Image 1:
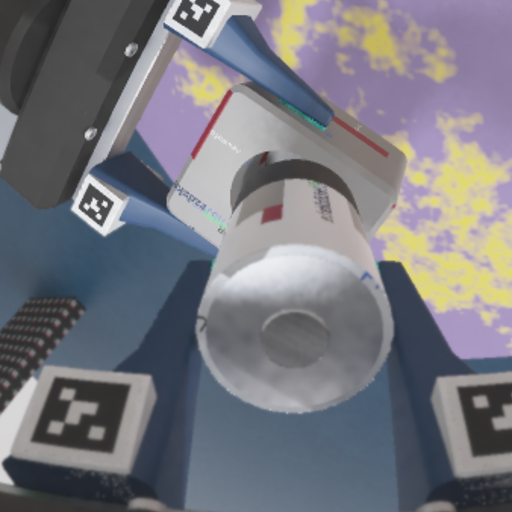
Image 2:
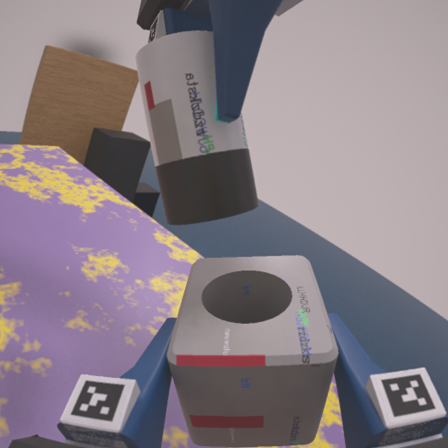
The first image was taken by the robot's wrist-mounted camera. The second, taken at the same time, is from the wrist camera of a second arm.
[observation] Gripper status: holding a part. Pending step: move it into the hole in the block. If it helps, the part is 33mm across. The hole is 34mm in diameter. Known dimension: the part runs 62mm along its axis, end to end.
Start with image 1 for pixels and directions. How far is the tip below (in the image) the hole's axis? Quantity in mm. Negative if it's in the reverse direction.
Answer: -5.2

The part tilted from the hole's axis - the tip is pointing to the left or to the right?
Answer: Left

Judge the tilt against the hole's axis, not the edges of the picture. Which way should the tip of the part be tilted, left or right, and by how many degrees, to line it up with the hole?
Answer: Right, 14 degrees

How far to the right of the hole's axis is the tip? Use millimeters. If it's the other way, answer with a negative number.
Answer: 12.6
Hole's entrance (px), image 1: (279, 202)
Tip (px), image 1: (295, 219)
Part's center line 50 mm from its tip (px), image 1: (294, 306)
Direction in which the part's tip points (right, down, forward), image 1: [0.05, -0.22, 0.97]
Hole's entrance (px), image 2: (246, 293)
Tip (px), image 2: (212, 213)
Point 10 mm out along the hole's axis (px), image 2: (245, 271)
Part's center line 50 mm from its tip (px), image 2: (186, 77)
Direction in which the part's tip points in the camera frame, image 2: [0.18, 0.95, 0.27]
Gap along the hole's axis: 29.1 mm
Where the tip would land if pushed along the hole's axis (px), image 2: (218, 282)
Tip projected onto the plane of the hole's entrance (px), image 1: (318, 189)

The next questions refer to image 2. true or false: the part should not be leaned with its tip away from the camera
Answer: false

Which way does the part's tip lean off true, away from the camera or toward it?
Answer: Toward
